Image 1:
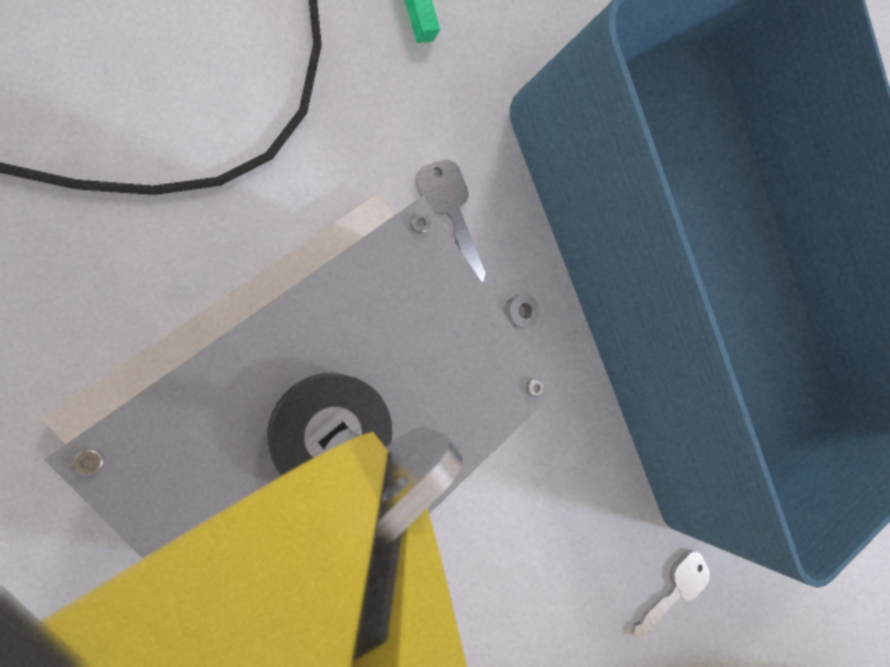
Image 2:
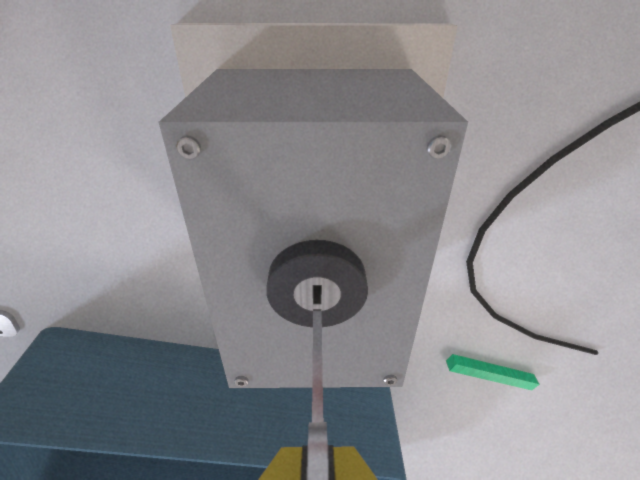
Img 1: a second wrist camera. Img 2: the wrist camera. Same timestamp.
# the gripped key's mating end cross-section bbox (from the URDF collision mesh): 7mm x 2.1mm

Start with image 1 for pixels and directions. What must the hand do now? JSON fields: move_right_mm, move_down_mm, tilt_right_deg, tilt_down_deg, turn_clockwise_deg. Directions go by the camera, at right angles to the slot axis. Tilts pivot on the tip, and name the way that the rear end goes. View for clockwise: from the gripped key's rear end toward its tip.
{"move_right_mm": 0.0, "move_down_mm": 0.0, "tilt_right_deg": 0, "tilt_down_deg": 0, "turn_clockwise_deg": 0}
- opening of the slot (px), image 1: [333, 435]
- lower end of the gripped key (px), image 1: [338, 439]
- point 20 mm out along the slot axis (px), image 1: [350, 451]
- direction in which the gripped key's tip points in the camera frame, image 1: [-0.38, 0.04, 0.93]
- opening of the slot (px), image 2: [317, 294]
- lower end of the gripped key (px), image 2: [317, 311]
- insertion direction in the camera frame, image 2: [-0.01, -0.59, 0.80]
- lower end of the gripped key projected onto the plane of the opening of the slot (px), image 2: [317, 294]
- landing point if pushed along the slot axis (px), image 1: [333, 435]
